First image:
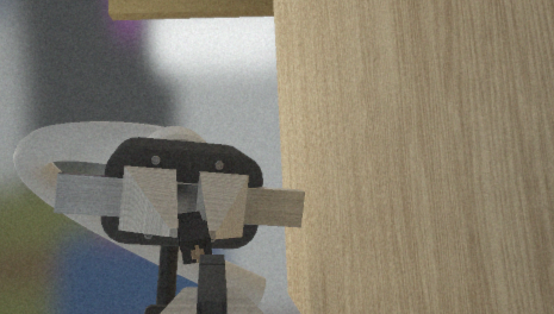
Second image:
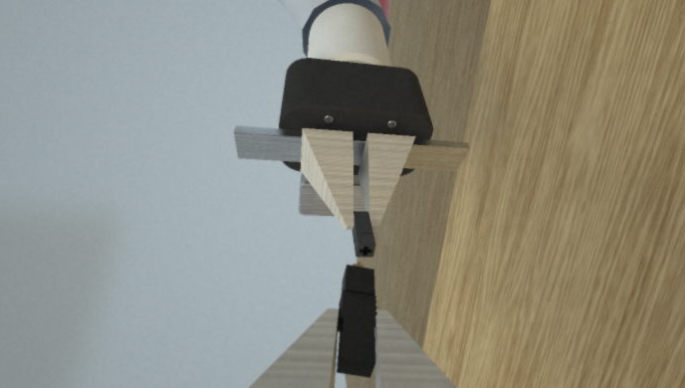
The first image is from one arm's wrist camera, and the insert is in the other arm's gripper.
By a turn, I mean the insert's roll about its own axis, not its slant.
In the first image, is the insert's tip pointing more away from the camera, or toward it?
toward
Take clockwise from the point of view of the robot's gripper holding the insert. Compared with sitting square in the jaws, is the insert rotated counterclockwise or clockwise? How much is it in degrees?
clockwise, 11.1°
